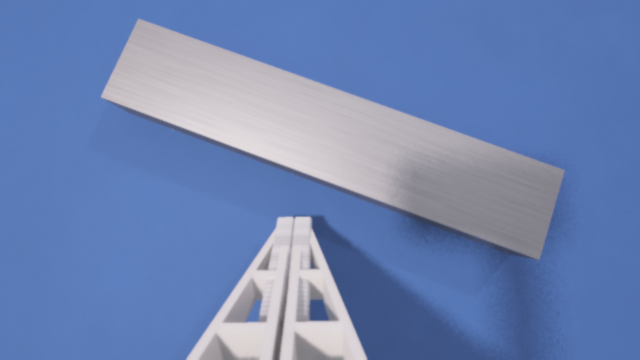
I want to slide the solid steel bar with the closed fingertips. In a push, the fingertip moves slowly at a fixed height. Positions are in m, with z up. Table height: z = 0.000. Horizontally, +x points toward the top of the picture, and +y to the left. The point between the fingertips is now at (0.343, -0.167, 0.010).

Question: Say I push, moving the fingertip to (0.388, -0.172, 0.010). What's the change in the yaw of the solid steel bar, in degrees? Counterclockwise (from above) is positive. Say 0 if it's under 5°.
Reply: -15

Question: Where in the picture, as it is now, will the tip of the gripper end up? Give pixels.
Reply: (309, 106)

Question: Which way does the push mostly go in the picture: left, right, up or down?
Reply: up

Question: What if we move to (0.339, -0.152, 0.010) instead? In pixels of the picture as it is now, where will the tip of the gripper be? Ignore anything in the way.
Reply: (254, 235)

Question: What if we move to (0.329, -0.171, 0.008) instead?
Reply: (305, 259)

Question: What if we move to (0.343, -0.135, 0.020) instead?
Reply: (201, 224)
